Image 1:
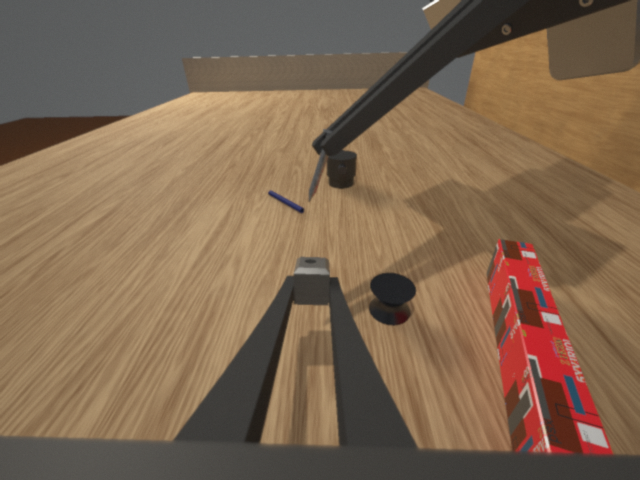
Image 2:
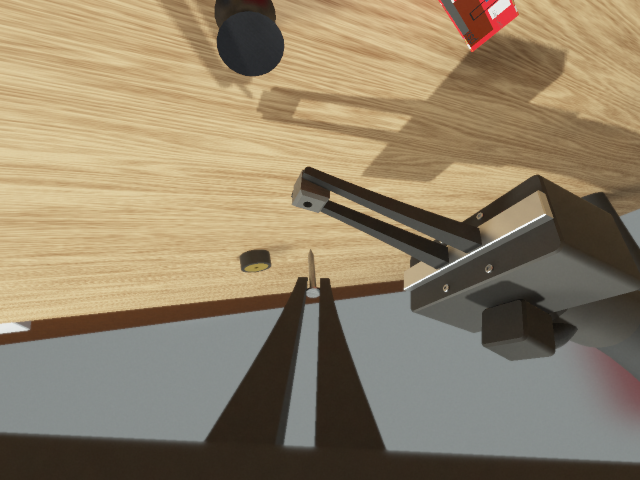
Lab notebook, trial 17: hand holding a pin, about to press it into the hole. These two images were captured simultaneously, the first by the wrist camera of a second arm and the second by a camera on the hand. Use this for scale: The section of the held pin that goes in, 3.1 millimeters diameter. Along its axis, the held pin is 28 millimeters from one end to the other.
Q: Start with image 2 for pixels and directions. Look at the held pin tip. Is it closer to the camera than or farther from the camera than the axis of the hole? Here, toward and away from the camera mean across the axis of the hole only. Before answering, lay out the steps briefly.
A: Image 2: tip at [310, 249], hole at [307, 204]
Image 1: tip at [308, 202], hole at [310, 261]
Let g be the gap along the axis, d the offset away from image 2's camera, and s the offset to the right in image 2
s ≈ 3.1 mm
In image 2 it looks 22.4 mm out along the axis: 0.79 g + 0.61 d - 0.01 s = 22.4
In image 1 it looks -1.3 mm across the axis (right is positive): -0.95 d + 0.3 s = -1.3
Solving: g = 26.6 mm, d = 2.3 mm
Answer: Farther
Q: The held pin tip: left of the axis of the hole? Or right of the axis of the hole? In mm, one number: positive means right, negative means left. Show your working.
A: Tip at [310, 249], hole at [307, 204]
Gap along the axis ≈ 26.5 mm
Pushed straight in, it lands at [313, 207]
Its miss has a component of 5.6 px right
Scale that way ≈ 1.81 px/mm
Offset = 5.6 / 1.81 = 3.1 mm
Answer: 3.1
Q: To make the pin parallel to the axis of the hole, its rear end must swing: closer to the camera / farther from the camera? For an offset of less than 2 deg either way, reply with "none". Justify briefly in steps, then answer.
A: Tip at [310, 249]
20 mm back along its center line: [312, 279]
If it were straight, that would be at [308, 285]
The difference has a component of 4.6 px closer to the camera
At about 0.83 px/mm, that's 4.6 / 0.83 = 5.5 mm
Its rear end leans asin(5.5 / 20) = 16° that way, so its tip points farther from the camera
Answer: Farther
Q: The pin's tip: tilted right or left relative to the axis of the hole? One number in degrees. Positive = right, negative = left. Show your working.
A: Tip at [310, 249]
20 mm back along its center line: [312, 279]
If it were straight, that would be at [308, 285]
The difference has a component of 3.8 px right
At about 2.12 px/mm, that's 3.8 / 2.12 = 1.8 mm
Its rear end leans asin(1.8 / 20) = 5° that way, so its tip points left
Answer: -5
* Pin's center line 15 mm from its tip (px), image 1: [321, 165]
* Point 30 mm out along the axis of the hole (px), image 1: [312, 192]
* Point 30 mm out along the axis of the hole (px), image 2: [304, 252]
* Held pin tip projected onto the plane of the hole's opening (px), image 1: [307, 264]
